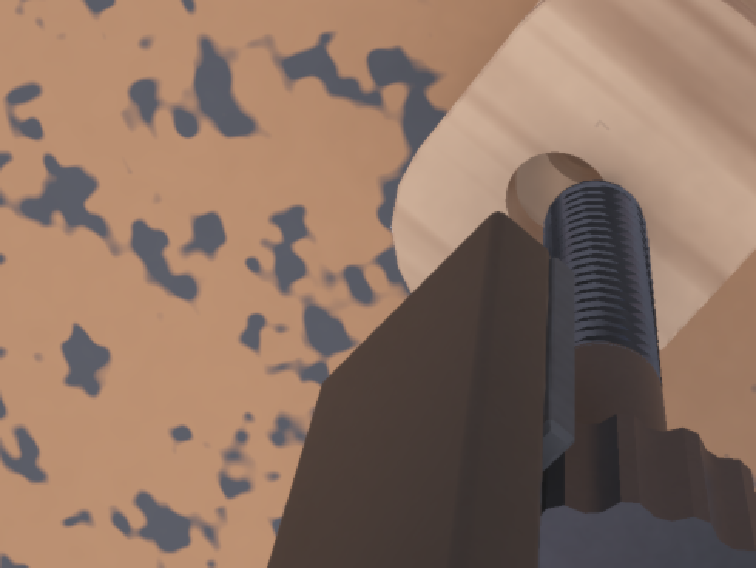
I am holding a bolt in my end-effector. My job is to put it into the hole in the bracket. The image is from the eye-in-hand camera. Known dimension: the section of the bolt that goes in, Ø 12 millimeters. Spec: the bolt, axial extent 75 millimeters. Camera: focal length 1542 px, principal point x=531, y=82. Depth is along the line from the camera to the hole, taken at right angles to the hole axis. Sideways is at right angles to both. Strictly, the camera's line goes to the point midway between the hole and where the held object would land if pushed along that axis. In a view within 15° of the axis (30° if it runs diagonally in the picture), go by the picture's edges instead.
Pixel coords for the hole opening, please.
x=557, y=202

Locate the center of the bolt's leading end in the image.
x=595, y=225

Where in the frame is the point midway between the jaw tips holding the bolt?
x=604, y=459

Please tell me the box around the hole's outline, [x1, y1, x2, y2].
[505, 152, 610, 252]

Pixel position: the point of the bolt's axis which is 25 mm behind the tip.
x=598, y=329

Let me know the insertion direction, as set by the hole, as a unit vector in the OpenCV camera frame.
[0.19, -0.27, 0.94]

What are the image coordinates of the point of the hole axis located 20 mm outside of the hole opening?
x=525, y=267

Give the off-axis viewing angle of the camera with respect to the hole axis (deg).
22

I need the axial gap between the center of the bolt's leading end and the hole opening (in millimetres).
4.4

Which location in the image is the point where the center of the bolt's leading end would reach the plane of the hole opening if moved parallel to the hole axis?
x=600, y=211

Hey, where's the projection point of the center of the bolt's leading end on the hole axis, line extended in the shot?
x=551, y=216

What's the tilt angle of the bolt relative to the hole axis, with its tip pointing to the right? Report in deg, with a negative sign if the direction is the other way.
-10

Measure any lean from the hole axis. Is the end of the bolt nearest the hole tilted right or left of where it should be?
left

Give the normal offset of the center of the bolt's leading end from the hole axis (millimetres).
5.2
